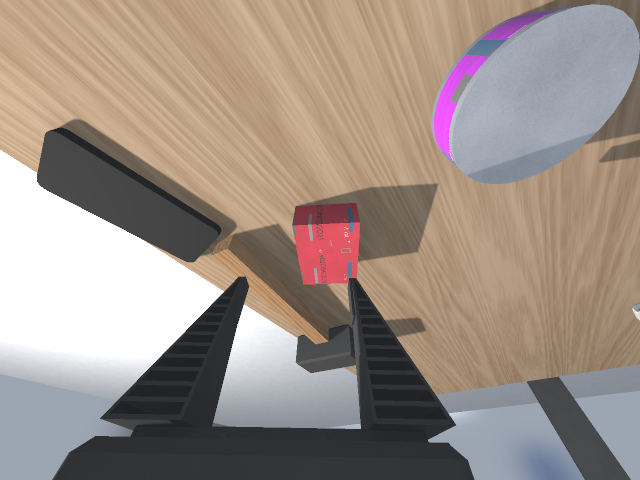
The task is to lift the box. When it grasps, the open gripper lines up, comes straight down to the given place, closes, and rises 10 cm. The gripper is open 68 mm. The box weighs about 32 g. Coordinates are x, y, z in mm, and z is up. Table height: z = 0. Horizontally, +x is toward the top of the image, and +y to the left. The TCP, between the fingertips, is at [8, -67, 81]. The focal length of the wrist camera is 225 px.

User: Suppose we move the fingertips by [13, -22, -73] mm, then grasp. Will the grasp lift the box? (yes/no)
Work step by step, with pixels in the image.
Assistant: Open fingertips: [290, 206] and [367, 207]
Their height above the table: 9 mm
Way in: clear.
The fingers overlap it by 21 mm from their tips.
Width at the pads: 55 mm
Once gripped, the pads press on it head-on.
Weight: about 32 g
Center of mass: [327, 246], 39 mm horizontally from the middle of where it's gripped
The pads can hold that.
Answer: yes
